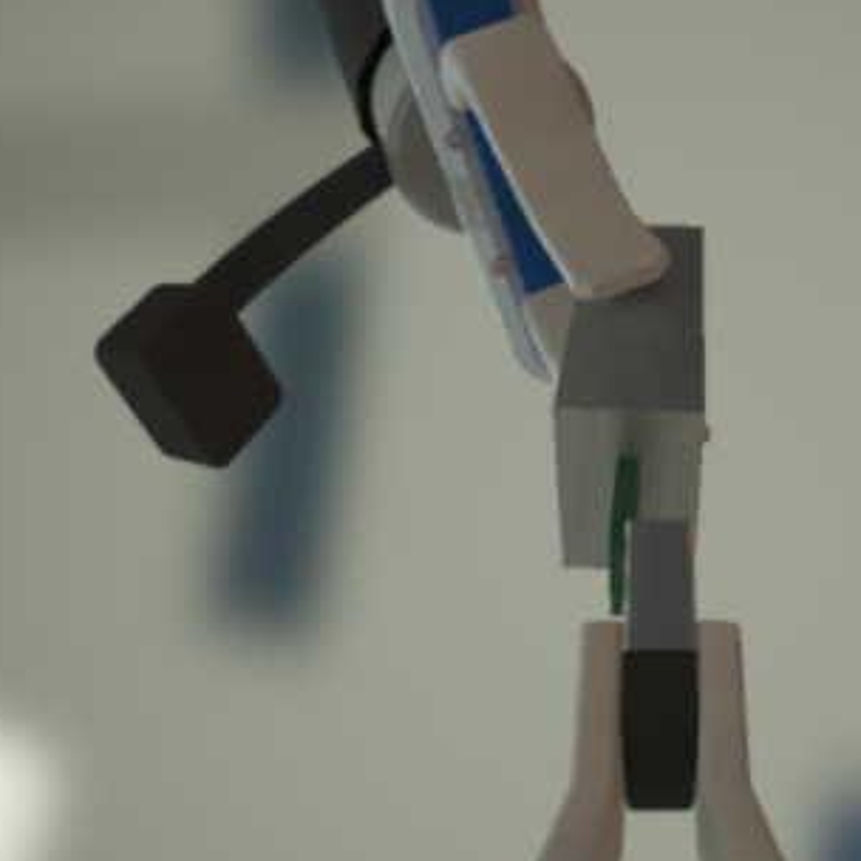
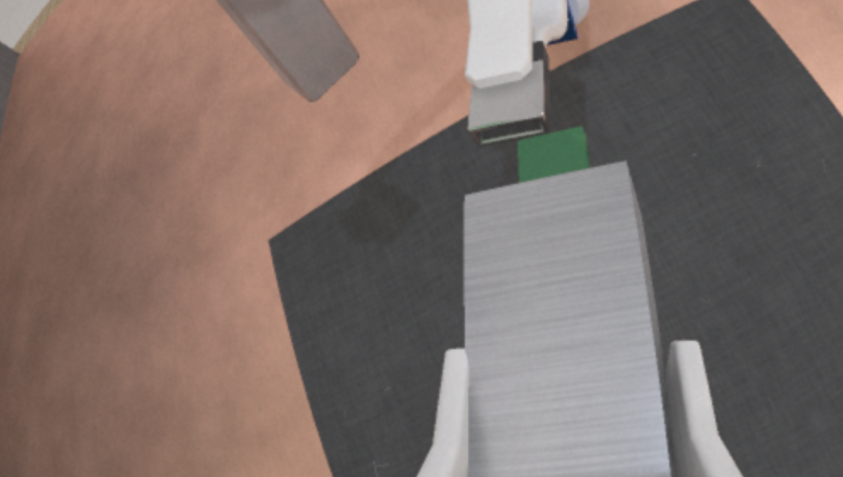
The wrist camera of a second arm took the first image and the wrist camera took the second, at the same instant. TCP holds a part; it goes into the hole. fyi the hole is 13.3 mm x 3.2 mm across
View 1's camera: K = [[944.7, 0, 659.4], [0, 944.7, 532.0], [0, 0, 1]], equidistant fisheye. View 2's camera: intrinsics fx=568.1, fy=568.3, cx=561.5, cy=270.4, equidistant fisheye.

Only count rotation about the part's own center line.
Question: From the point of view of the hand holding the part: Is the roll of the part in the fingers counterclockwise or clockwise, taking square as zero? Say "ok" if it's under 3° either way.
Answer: Counterclockwise
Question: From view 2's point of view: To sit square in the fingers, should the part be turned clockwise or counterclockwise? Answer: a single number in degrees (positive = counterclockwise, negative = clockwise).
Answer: -13
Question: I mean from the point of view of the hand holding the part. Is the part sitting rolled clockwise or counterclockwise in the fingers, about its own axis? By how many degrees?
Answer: Counterclockwise, 13°
